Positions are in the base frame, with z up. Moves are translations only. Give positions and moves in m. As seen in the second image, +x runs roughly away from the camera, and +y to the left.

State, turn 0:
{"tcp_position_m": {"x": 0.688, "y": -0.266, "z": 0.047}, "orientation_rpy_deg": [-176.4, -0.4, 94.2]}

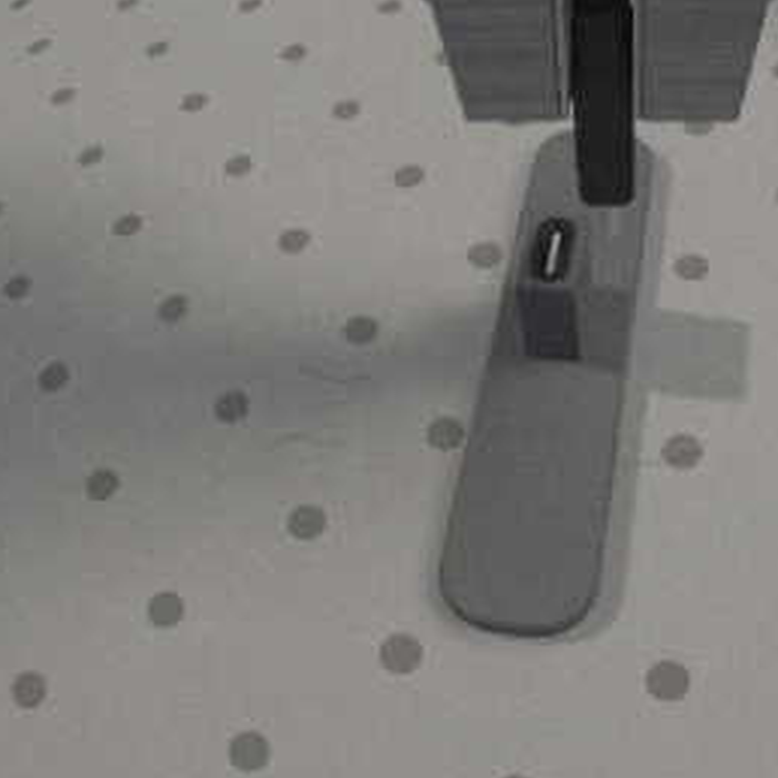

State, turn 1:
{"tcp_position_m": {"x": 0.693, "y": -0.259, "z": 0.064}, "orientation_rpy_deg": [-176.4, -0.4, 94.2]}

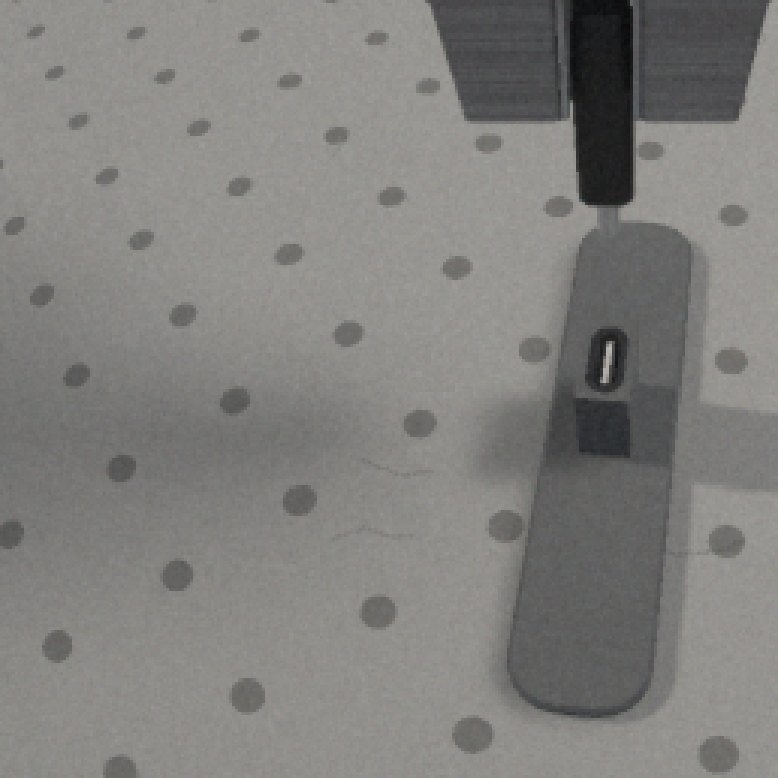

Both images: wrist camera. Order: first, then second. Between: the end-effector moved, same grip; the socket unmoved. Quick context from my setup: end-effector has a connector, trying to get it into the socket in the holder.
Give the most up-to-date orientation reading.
[-176.4, -0.4, 94.2]
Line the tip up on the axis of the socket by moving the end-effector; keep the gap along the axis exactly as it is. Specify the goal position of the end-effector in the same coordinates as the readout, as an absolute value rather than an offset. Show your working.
Now at {"x": 0.693, "y": -0.259, "z": 0.064}
Move by {"x": -0.005, "y": 0.000, "z": 0.000}
x: 0.693 - 0.005 = 0.688
y: -0.259 + 0.000 = -0.259
z: 0.064 + 0.000 = 0.064
Answer: {"x": 0.688, "y": -0.259, "z": 0.064}
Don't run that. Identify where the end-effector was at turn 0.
{"x": 0.688, "y": -0.266, "z": 0.047}
